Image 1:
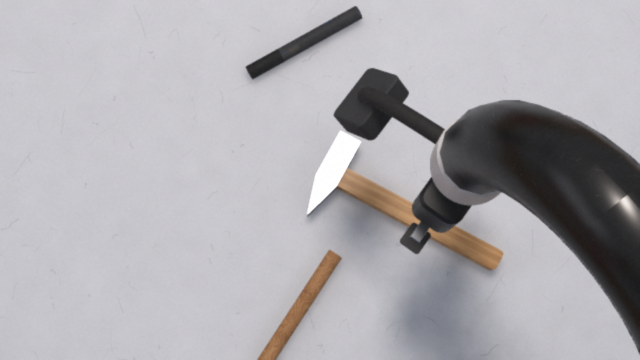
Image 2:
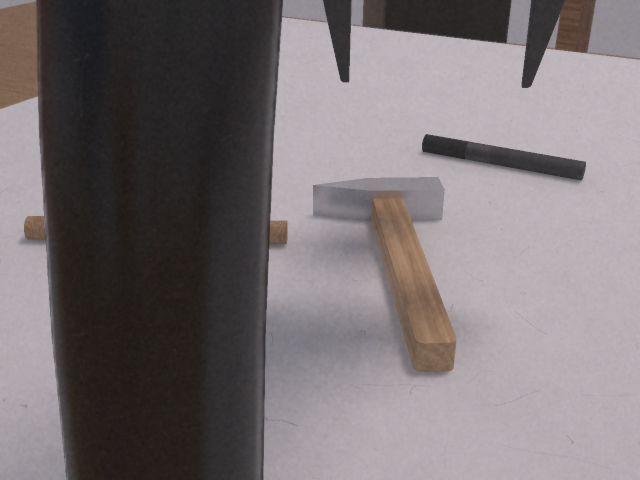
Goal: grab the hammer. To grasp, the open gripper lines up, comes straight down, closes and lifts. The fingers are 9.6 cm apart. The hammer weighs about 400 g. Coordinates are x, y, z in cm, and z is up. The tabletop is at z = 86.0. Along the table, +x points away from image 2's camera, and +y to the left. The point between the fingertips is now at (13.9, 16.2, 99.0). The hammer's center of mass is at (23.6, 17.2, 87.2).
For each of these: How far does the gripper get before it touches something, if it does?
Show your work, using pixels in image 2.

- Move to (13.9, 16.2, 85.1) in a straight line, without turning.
Path of the gripper's tip: (434, 84) to (418, 298)
Height above the table: 13.0 cm to -0.9 cm
After 13.0 cm, a finger hits the table at (496, 290).
Answer: About 13.0 cm
